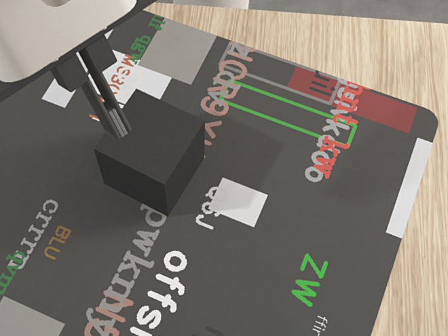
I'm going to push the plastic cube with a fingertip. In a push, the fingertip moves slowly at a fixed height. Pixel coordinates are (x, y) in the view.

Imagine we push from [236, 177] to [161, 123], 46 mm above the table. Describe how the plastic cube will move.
It slides, and turns counterclockwise by about 55° (seen from above).
